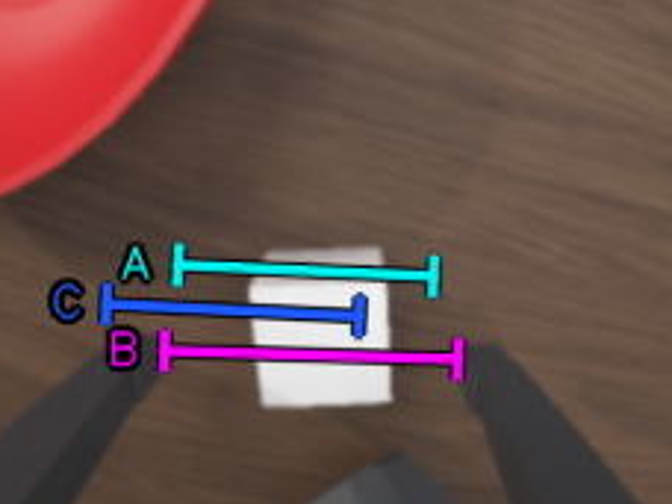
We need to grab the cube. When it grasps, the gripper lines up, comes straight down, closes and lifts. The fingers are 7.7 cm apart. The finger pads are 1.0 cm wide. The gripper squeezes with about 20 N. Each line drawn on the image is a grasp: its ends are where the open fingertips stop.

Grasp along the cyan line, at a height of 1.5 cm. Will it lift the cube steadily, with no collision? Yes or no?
Yes
